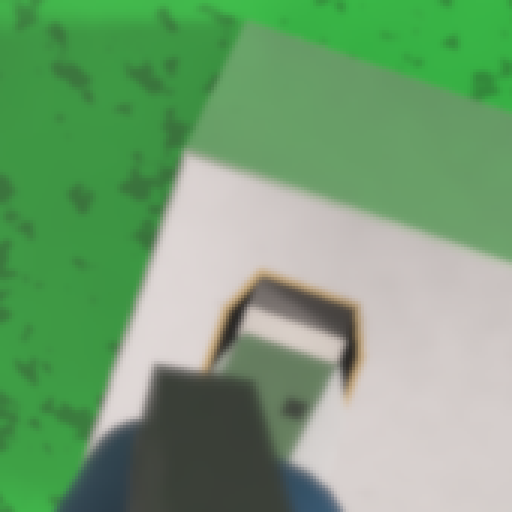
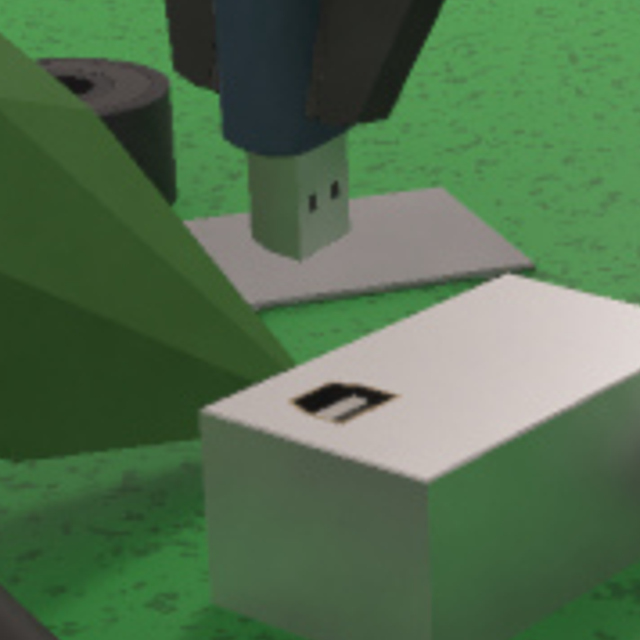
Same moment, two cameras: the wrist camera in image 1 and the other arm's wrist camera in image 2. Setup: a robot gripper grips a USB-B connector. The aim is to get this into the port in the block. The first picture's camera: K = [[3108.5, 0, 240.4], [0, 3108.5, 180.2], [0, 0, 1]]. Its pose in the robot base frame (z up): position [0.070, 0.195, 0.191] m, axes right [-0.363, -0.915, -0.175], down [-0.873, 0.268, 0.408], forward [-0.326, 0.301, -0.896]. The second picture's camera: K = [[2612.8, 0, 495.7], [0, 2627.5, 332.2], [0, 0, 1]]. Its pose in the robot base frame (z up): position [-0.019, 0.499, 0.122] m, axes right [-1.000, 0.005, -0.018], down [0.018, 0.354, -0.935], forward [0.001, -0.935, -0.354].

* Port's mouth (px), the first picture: (289, 344)
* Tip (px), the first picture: (278, 398)
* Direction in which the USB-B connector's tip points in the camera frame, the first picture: [0.28, -0.45, 0.85]
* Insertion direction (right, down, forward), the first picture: [0.18, -0.41, 0.90]
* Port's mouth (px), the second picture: (340, 400)
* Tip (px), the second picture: (297, 239)
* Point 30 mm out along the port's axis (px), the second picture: (328, 114)
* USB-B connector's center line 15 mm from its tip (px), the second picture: (291, 100)
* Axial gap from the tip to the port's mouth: 1.61 cm
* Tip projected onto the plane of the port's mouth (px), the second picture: (304, 388)
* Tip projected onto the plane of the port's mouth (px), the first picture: (322, 274)
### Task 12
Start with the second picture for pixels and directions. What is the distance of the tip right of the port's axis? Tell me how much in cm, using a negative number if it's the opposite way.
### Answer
-0.36
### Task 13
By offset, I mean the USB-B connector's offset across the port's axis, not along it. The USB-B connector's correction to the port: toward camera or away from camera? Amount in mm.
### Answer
Toward camera, 3.9 mm.
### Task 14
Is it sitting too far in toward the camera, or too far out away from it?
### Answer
Too far out away from it
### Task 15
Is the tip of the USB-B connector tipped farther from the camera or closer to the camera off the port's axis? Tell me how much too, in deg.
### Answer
7.3 degrees farther
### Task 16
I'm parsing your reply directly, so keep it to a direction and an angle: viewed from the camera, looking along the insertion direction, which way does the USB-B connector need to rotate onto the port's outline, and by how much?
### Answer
clockwise 3.5°
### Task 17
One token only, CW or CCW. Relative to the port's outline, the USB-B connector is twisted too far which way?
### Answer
CCW
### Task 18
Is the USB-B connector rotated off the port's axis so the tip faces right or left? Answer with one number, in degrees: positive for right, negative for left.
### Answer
-0.3
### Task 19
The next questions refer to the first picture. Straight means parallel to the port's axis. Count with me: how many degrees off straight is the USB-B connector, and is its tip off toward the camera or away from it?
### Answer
5.2 degrees, toward the camera.
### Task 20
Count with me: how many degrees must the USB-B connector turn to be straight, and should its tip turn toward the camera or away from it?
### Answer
5.2 degrees, away from the camera.
